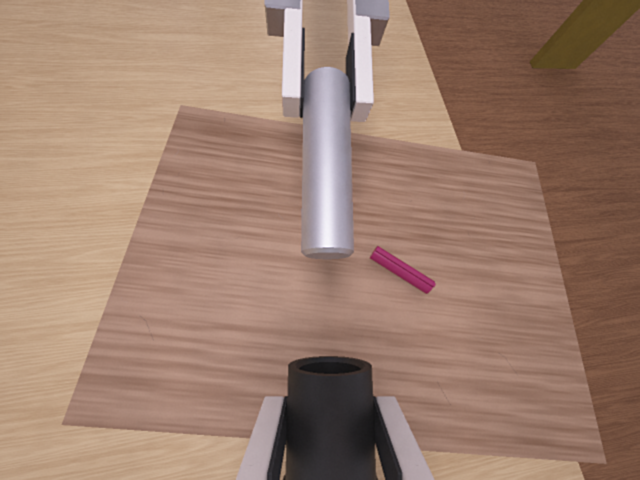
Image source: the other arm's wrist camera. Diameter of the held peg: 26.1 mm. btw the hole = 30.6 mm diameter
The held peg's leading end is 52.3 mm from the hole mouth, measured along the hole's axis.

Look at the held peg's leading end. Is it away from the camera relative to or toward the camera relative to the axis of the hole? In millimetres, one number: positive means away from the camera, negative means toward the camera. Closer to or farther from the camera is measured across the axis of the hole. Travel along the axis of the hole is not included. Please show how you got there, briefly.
Tip at (327, 256), hole at (329, 364)
Gap along the axis ≈ 52.3 mm
Pushed straight in, it lands at (328, 370)
Its miss has a component of 6.3 px toward the camera
Scale that way ≈ 0.52 px/mm
Offset = 6.3 / 0.52 = 12.1 mm
Final answer: -12.1
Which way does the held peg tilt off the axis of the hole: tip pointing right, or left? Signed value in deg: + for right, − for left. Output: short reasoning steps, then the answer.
Tip at (327, 256)
50 mm back along its center line: (326, 163)
If it were straight, that would be at (326, 163)
The difference has a component of 0.0 px left
At about 1.88 px/mm, that's 0.0 / 1.88 = 0.0 mm
Its rear end leans asin(0.0 / 50) = 0° that way
Final answer: 0
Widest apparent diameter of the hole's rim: 62 px
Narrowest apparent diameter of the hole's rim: 15 px
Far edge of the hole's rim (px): (329, 357)
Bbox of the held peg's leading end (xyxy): [305, 252, 350, 259]
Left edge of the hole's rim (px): (299, 364)
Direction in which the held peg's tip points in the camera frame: [0.00, 0.98, -0.21]
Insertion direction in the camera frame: [0.00, 0.98, -0.21]
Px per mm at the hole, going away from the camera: 0.5
